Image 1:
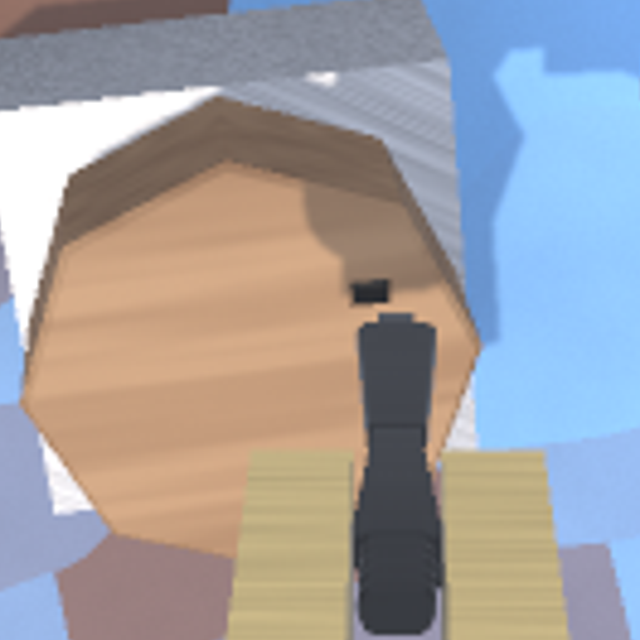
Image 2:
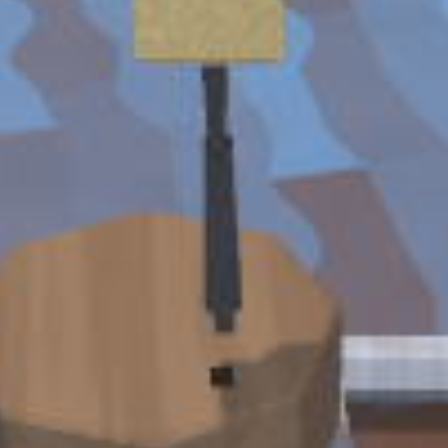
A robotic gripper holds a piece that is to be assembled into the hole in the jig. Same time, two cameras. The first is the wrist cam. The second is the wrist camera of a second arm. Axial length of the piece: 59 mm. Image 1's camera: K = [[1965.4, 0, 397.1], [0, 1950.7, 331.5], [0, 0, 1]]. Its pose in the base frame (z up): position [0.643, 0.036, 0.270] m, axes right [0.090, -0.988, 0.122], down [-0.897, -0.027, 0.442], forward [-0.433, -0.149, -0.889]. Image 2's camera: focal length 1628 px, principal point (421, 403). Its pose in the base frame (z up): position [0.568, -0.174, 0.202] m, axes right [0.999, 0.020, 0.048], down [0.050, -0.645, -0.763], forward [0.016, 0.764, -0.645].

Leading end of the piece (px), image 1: (397, 323)
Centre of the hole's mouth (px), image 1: (370, 292)
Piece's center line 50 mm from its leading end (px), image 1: (396, 559)
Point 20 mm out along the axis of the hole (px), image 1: (390, 367)
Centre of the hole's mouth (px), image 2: (221, 377)
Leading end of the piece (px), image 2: (224, 326)
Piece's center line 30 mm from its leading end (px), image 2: (217, 121)
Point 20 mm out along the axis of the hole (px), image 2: (217, 261)
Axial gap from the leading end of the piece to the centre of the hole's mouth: 10.6 mm
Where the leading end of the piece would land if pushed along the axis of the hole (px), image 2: (227, 385)
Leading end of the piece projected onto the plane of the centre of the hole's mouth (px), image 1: (386, 285)
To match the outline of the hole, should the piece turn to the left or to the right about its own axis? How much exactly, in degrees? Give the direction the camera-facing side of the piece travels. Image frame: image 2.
Hard to tell from this view: somewhere between 22° left and 13° right. I'd look again from closer, or from another side.
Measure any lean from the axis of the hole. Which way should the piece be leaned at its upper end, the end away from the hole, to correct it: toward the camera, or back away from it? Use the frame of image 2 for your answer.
Toward the camera
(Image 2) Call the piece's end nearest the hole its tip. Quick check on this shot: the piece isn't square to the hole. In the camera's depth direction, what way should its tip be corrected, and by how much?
Away from the camera, 7°
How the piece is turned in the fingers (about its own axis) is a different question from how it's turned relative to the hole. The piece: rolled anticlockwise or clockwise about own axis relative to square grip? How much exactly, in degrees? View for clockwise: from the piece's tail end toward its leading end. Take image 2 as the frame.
Hard to tell from this view: probably between 21° clockwise and 14° anticlockwise. I'd look again from closer, or from another side.
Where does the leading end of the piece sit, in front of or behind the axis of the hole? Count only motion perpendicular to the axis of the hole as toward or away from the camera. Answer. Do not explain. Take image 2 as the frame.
In front
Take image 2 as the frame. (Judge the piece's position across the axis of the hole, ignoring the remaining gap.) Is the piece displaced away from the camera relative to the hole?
No
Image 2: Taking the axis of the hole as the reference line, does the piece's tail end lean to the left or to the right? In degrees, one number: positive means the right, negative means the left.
0
